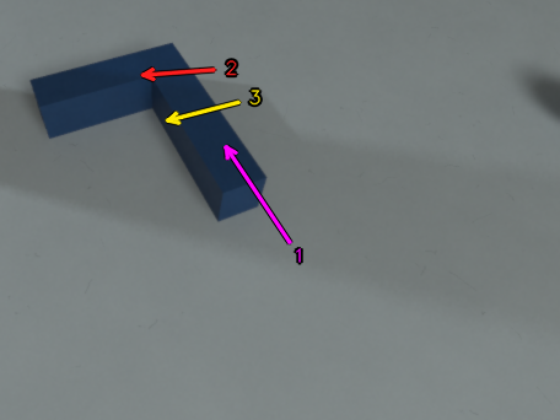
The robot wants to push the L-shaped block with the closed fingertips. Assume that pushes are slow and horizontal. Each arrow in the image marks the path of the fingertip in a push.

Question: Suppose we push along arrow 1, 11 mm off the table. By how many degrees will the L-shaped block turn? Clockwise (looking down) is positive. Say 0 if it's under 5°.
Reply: -11
